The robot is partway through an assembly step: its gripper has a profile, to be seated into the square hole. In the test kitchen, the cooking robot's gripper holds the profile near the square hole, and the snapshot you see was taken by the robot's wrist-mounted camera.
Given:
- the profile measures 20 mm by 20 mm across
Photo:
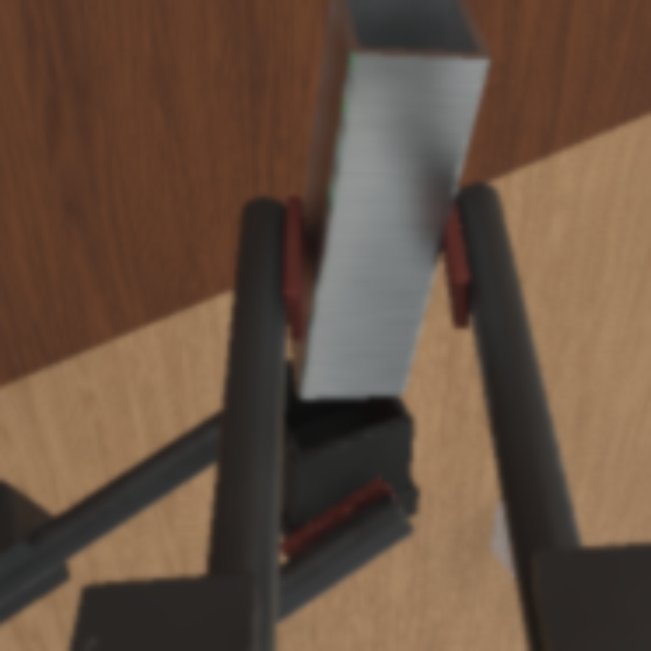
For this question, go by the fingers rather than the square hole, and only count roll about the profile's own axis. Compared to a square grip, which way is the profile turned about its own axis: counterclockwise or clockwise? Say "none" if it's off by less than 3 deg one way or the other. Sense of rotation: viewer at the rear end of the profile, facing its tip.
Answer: counterclockwise

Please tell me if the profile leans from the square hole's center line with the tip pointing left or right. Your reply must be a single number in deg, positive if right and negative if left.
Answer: -7

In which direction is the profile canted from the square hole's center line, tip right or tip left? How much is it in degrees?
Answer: 7 deg left

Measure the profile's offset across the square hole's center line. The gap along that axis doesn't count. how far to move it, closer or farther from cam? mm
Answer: farther, 3.8 mm

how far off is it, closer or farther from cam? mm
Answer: closer, 3.8 mm

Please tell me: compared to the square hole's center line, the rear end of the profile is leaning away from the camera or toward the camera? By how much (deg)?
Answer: 1 deg toward

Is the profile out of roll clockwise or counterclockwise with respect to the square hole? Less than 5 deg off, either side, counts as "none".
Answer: clockwise

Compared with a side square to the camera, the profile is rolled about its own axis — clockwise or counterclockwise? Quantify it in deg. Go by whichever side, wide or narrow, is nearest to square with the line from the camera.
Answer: 16 deg counterclockwise
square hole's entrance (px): [330, 394]
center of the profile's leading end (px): [345, 354]
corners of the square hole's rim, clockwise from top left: [260, 373], [357, 342], [402, 415], [300, 452]
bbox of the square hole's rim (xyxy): [260, 342, 402, 452]
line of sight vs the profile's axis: 42 deg
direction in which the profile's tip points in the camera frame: [-0.15, 0.76, 0.63]
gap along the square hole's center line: 15.5 mm
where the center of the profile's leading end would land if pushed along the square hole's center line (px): [344, 409]
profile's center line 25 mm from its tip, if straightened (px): [346, 252]
